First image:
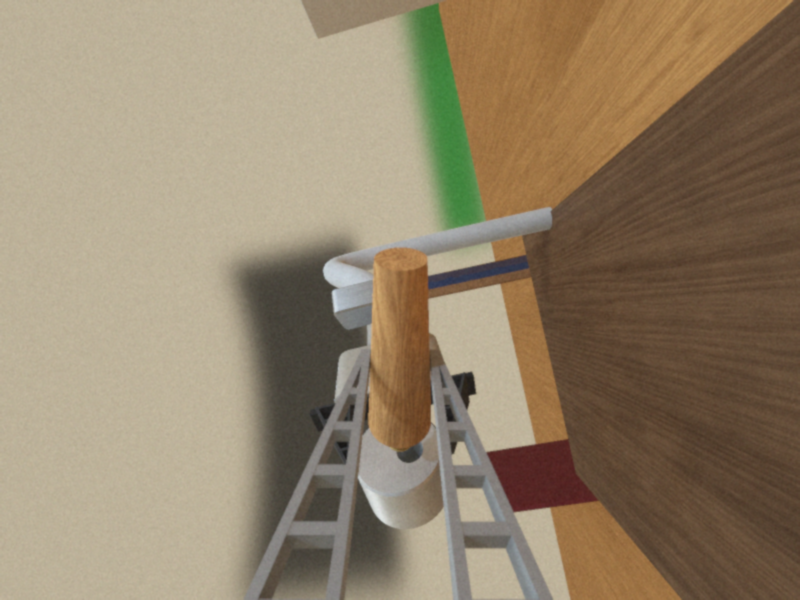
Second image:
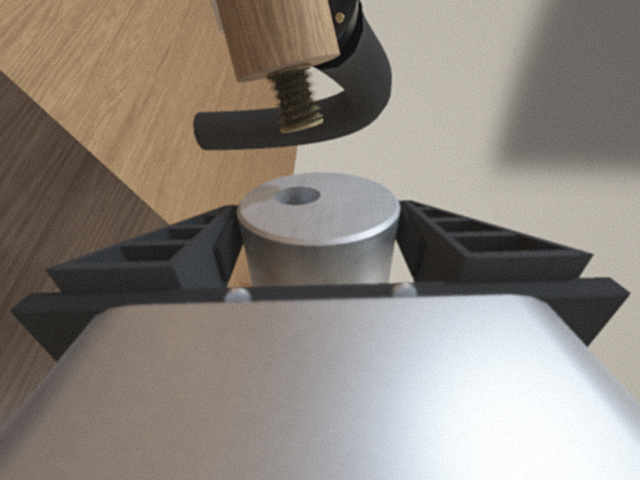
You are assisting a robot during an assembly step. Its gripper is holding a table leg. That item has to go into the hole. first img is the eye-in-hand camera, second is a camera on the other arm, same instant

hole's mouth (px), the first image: [409, 450]
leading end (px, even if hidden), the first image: [399, 439]
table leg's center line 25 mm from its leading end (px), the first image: [399, 410]
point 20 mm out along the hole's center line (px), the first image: [403, 429]
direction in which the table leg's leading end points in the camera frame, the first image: [-0.01, 0.84, 0.53]
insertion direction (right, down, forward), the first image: [0.20, 0.86, 0.48]
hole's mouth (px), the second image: [297, 195]
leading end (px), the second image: [302, 127]
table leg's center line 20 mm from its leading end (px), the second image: [286, 61]
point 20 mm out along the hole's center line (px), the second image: [293, 139]
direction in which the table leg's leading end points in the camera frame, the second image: [0.23, 0.86, 0.46]
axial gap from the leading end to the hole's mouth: 0.0222 m
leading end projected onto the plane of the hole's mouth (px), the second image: [305, 186]
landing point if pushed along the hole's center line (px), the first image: [407, 463]
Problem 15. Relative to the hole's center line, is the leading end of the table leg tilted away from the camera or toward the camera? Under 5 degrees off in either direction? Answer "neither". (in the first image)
away
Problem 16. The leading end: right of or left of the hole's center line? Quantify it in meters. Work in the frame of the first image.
0.0038 m left
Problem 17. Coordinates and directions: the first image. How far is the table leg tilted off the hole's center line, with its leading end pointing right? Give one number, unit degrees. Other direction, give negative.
-11
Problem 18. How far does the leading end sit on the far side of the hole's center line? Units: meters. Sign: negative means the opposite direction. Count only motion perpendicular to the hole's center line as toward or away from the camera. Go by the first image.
-0.0078
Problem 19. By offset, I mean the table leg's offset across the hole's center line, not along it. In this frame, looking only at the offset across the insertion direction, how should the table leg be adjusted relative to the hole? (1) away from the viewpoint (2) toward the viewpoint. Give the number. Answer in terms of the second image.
2
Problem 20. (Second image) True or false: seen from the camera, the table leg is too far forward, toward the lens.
False
